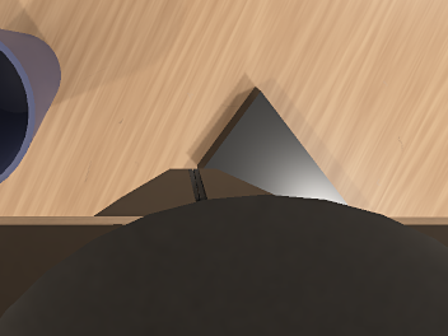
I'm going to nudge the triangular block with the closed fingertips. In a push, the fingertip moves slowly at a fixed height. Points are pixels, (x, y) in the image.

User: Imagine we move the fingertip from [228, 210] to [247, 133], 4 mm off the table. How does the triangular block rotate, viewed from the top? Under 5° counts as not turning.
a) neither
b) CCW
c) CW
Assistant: c
